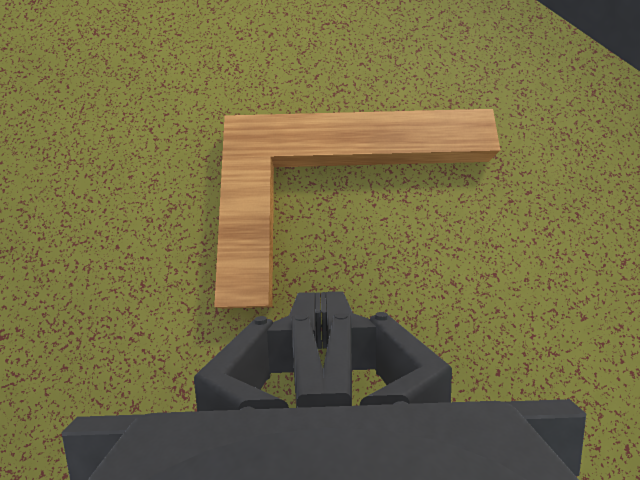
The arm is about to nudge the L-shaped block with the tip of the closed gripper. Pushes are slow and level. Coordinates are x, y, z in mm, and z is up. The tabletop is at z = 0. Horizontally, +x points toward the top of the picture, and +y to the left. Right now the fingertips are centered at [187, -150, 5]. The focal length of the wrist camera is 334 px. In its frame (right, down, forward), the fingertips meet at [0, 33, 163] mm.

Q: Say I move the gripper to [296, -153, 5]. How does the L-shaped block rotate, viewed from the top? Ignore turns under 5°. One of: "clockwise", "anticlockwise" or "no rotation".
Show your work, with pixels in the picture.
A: The push goes from [320, 308] to [325, 114].
In the picture, it goes mostly up.
The center of mass is at [322, 169].
The push's line passes through the center of mass.
Pushing up, through the center of mass, slides it with almost no turn.
Answer: no rotation

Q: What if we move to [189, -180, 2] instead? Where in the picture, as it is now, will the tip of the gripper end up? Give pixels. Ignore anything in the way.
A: [380, 305]
